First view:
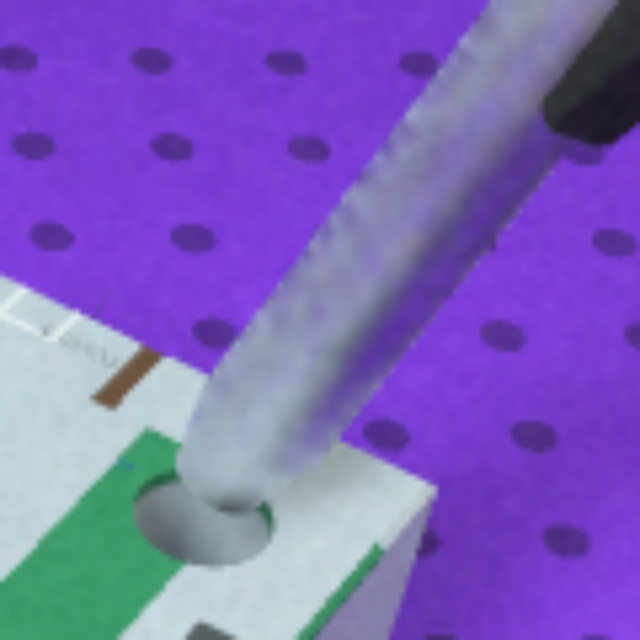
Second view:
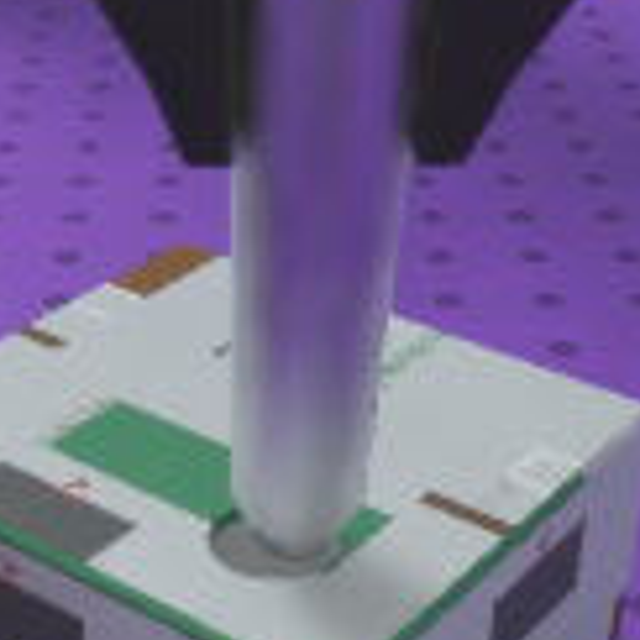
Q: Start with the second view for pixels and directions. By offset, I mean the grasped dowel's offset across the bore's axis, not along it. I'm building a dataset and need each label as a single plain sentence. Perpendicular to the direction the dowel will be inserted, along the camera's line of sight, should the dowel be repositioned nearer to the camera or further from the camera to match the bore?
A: It should be repositioned further from the camera.

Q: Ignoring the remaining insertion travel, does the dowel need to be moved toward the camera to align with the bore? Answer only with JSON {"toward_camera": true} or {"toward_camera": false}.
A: {"toward_camera": false}

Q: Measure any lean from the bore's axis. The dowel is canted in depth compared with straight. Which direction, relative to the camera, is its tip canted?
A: Away from the camera

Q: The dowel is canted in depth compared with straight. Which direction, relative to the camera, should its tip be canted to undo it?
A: Toward the camera

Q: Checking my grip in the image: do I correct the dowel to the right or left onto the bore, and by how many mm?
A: Left, 1.8 mm

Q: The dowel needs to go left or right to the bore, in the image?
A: Left

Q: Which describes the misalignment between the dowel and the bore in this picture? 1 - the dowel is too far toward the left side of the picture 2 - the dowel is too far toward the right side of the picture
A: 2
